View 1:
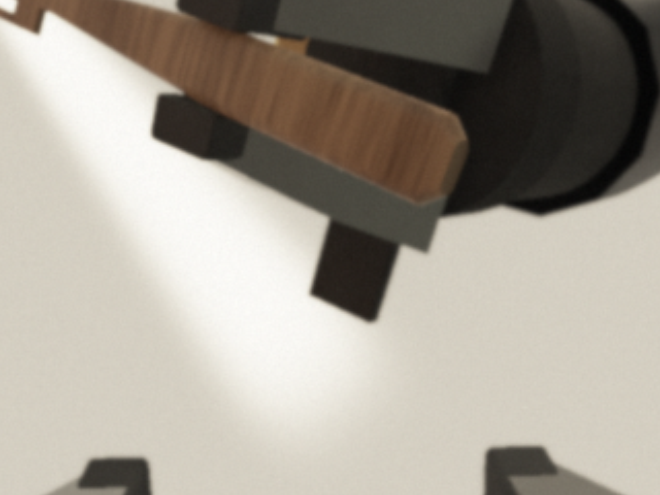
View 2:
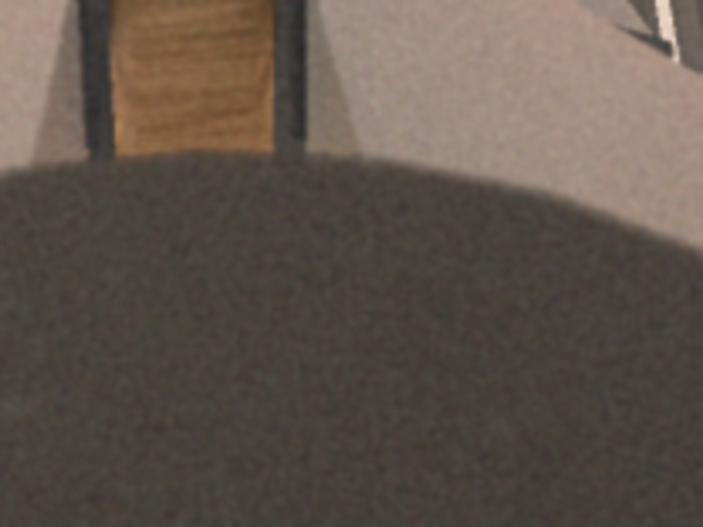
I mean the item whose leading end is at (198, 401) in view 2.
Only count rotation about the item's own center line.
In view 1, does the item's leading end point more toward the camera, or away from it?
Toward
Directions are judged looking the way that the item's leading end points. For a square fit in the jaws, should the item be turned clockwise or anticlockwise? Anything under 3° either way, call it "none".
Clockwise
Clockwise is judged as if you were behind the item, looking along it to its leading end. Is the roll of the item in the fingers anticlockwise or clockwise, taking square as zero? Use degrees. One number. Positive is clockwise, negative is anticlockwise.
-6
